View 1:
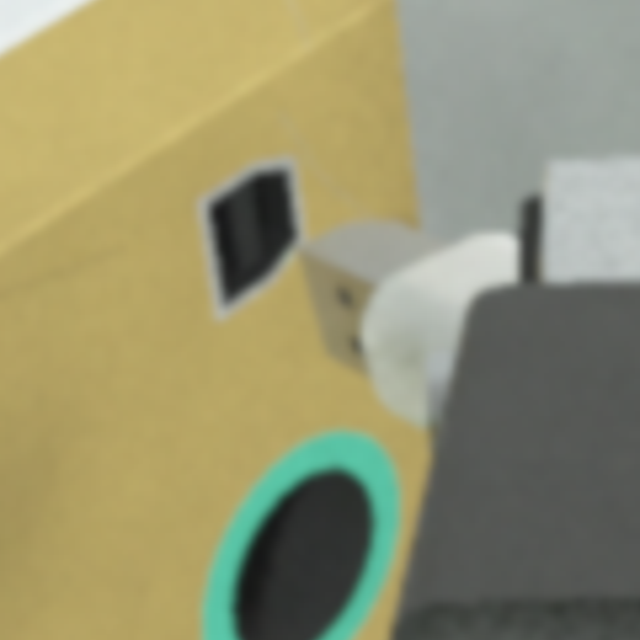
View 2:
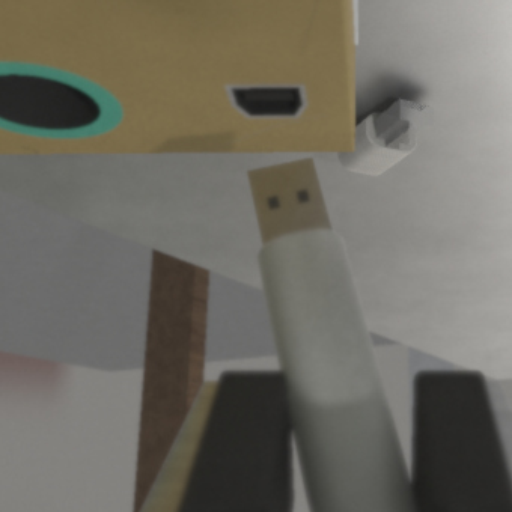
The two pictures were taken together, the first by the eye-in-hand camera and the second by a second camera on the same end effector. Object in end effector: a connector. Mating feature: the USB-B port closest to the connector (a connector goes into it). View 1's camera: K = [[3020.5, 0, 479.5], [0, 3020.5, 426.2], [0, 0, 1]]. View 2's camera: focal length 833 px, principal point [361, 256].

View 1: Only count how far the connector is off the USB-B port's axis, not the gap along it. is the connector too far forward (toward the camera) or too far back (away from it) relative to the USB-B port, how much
too far forward, 4 mm
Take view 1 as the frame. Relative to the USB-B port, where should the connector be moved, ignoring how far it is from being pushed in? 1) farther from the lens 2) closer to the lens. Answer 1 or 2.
1
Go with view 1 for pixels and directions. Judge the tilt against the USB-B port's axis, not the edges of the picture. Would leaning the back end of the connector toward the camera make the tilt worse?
Yes
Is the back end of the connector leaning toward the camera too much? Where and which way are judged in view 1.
Yes
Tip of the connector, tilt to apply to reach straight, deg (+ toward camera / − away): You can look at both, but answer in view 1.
21°
